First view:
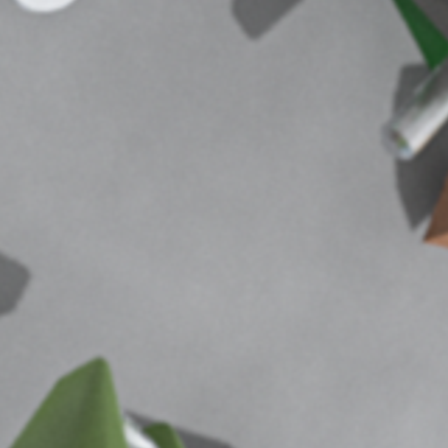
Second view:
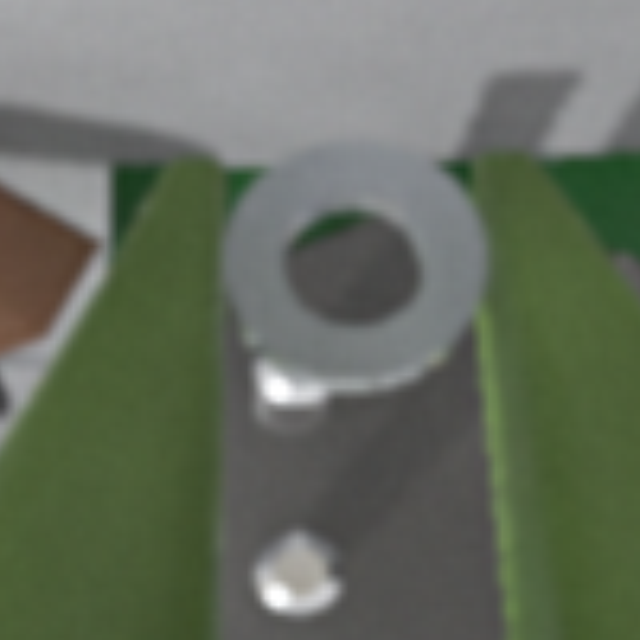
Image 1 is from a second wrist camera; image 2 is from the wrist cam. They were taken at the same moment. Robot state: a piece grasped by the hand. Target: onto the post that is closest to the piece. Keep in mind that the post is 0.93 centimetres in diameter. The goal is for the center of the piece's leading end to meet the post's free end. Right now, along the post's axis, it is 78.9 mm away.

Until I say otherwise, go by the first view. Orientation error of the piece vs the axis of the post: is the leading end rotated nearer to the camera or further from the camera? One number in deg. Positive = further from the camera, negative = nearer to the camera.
0
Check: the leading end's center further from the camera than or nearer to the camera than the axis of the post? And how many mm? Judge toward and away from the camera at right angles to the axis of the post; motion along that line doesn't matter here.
4 mm nearer
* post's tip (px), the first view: (391, 148)
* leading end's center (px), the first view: (127, 419)
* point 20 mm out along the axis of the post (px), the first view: (332, 211)
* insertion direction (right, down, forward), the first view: [0.72, -0.69, 0.08]
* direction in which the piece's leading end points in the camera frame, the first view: [0.72, -0.69, 0.08]
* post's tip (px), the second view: (298, 364)
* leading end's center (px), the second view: (351, 273)
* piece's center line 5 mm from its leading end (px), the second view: (355, 259)
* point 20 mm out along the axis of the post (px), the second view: (302, 339)
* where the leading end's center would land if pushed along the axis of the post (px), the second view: (315, 396)
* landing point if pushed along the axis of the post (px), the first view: (399, 143)
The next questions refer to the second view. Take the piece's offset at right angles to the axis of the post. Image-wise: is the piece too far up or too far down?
Too far down
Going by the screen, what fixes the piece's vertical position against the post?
Bring it higher
